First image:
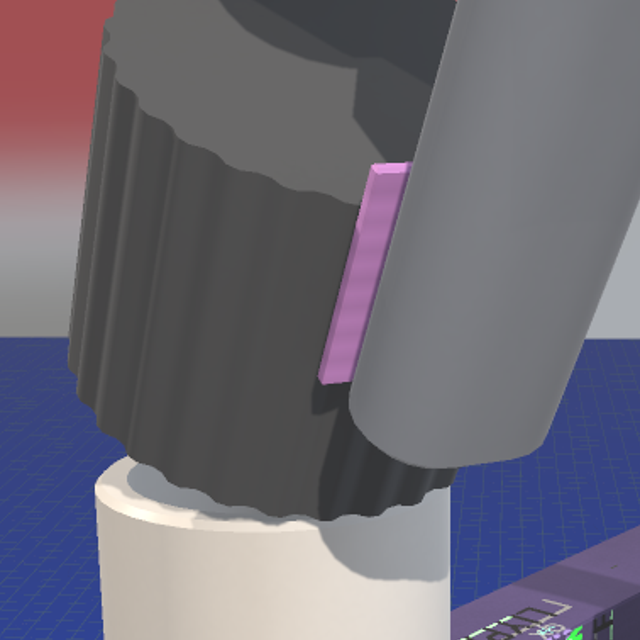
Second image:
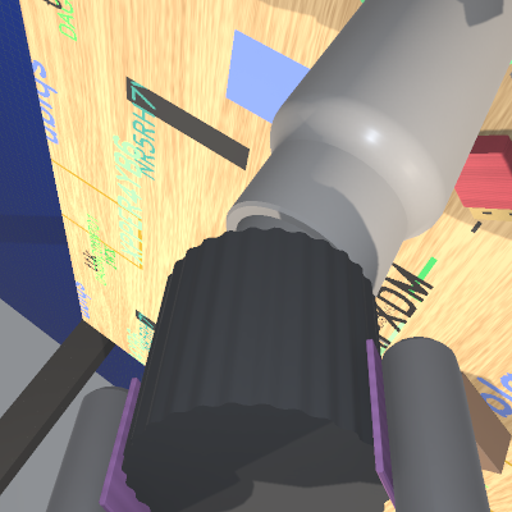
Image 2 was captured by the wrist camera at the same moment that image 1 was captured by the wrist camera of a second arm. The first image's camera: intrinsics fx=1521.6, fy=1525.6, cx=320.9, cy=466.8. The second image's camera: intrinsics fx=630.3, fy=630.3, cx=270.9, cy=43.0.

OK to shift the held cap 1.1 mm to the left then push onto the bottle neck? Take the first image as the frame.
Not yet. Swing the held cap's tail end 12° to the left and 27° away from the viewer, pivoting on its leading end. Then make that move, and push it straight on.
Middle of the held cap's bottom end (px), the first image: (282, 369)
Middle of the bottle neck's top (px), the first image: (272, 471)
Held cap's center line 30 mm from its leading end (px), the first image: (352, 70)
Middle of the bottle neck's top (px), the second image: (293, 264)
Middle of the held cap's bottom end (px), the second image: (269, 303)
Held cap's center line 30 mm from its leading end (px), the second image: (256, 482)
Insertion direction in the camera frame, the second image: [0.51, -0.57, 0.65]
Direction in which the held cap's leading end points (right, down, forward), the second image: [0.06, -0.49, 0.87]
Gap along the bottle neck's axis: 9.5 mm
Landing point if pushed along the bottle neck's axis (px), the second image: (294, 262)
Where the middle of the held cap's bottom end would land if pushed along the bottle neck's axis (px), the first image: (284, 471)
